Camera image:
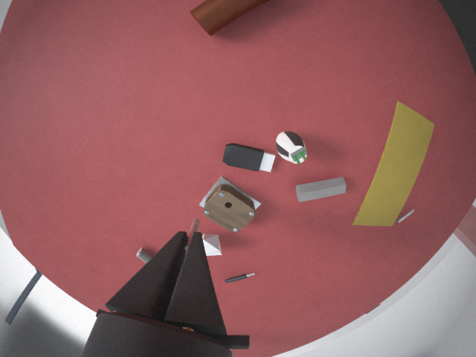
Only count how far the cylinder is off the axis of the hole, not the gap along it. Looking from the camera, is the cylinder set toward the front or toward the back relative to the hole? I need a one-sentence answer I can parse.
It is set toward the back.
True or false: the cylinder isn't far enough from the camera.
False
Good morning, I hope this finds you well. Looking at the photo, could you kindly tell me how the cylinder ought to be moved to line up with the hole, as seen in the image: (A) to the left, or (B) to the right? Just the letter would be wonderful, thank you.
B
